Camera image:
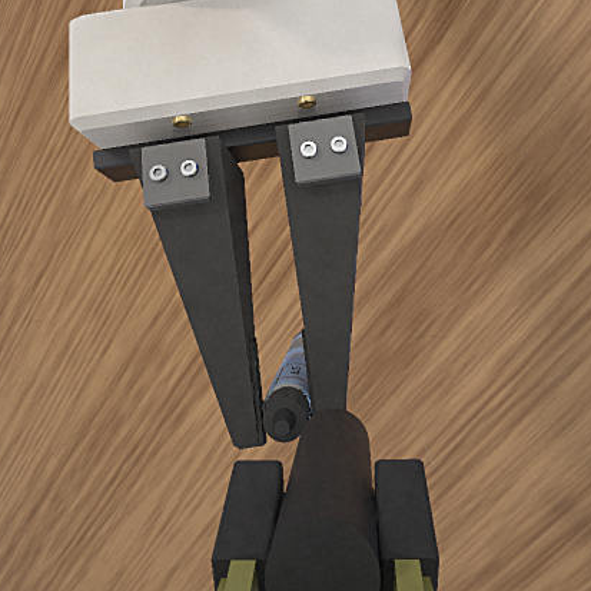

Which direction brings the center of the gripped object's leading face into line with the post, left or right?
Left
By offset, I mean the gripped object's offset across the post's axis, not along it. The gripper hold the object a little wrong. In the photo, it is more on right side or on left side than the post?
Right side
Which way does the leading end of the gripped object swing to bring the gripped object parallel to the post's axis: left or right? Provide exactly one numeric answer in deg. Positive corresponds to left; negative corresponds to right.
0.7
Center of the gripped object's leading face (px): [334, 444]
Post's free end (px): [281, 427]
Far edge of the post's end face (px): [280, 435]
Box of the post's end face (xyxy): [274, 419, 289, 435]
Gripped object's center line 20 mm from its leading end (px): [330, 484]
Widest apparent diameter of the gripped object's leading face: 74 px
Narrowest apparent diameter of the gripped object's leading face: 70 px
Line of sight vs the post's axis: 19.8 degrees
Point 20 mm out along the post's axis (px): [270, 463]
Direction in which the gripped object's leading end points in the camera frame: [0.01, 0.10, 1.00]
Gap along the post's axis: 3.0 mm
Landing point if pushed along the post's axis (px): [334, 439]
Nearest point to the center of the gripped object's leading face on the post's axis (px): [280, 432]
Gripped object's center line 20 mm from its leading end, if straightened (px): [331, 484]
